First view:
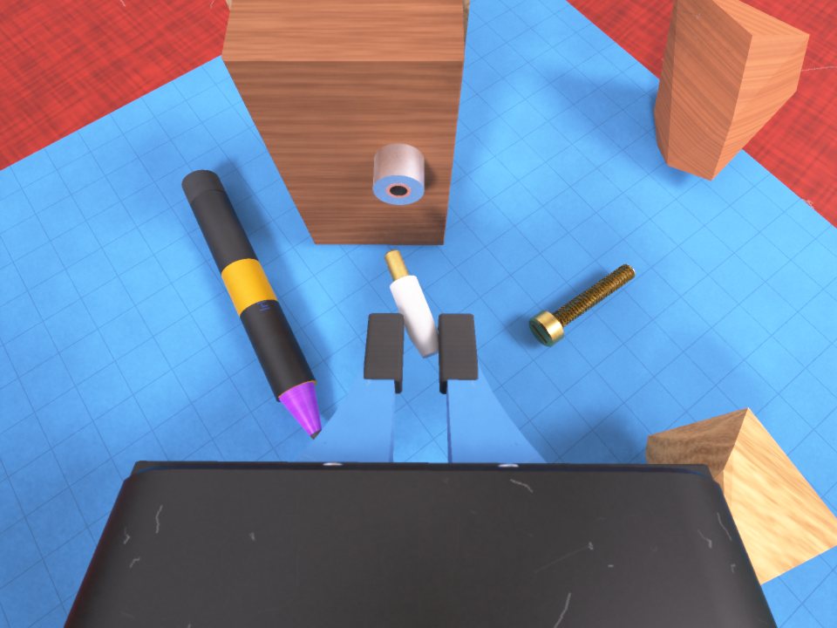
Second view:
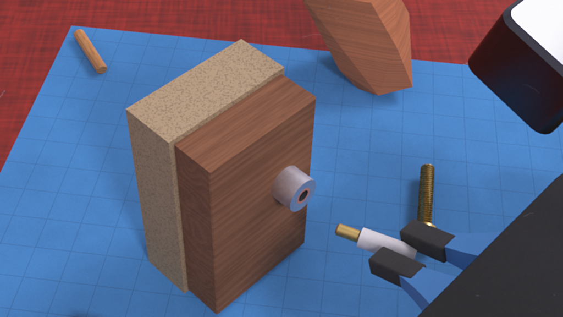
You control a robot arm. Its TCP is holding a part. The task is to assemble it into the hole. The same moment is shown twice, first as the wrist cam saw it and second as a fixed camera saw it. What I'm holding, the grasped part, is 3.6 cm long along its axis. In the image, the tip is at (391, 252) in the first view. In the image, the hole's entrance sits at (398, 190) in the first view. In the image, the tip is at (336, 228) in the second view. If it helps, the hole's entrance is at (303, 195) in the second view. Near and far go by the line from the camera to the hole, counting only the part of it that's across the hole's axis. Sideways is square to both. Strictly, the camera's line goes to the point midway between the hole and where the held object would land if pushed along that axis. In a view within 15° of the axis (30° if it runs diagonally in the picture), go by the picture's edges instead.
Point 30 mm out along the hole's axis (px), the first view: (396, 273)
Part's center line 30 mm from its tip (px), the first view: (424, 337)
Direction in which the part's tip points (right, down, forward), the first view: [-0.36, -0.89, 0.27]
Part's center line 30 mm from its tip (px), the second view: (402, 252)
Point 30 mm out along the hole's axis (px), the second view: (354, 233)
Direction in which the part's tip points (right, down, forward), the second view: [-0.92, -0.32, 0.23]
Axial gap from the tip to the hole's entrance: 0.0218 m
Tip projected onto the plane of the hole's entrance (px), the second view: (300, 201)
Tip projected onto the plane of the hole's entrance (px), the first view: (392, 194)
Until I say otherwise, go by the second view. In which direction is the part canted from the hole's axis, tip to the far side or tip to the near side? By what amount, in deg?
Near side, 13.1°
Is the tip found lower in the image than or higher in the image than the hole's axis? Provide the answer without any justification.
Lower
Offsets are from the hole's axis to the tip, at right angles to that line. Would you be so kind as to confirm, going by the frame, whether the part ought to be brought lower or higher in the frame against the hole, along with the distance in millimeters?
Higher, 2.8 mm
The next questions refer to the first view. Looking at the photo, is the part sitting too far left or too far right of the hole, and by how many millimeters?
Too far left, 1.9 mm
